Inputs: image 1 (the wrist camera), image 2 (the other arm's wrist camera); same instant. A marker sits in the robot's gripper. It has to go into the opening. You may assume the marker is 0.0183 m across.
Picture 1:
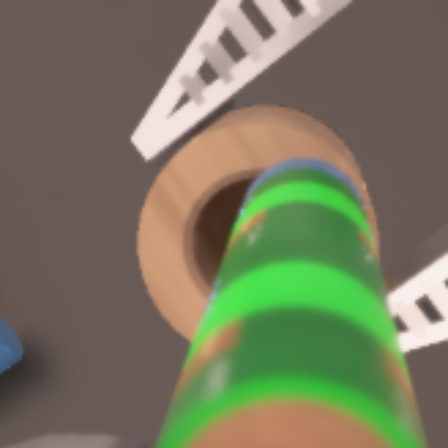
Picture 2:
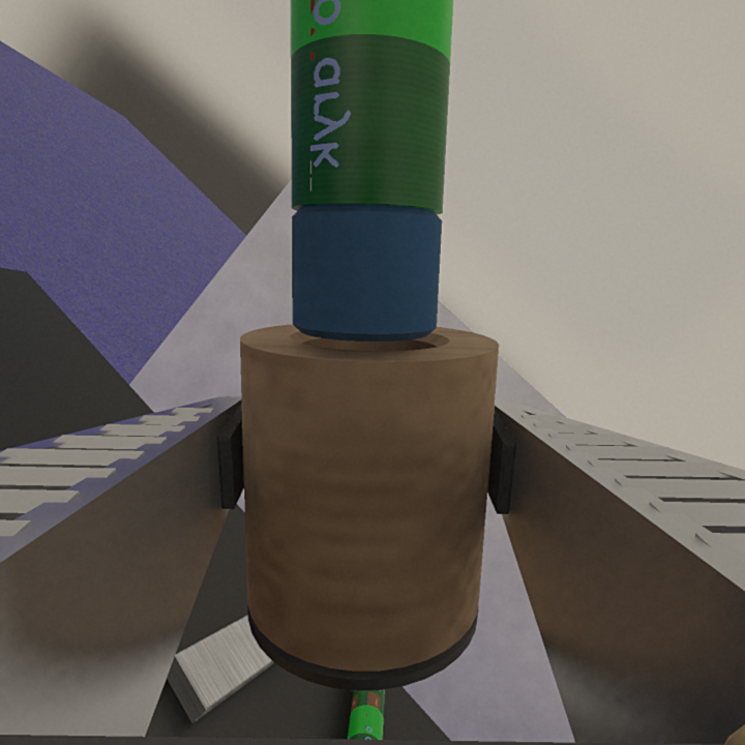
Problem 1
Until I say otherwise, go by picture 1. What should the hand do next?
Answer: Shift the marker 7 mm left and 4 mm down in the image. Then slide it straight in.
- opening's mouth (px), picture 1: (258, 245)
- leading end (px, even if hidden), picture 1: (303, 219)
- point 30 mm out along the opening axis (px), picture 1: (249, 284)
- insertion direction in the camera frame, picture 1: [0.01, -0.25, 0.97]
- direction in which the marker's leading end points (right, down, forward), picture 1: [0.01, -0.25, 0.97]
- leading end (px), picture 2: (364, 331)
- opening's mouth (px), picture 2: (369, 337)
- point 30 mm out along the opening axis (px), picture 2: (375, 111)
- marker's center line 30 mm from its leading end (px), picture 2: (370, 73)
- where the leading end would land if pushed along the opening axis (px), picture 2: (364, 346)
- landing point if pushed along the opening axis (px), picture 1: (303, 217)
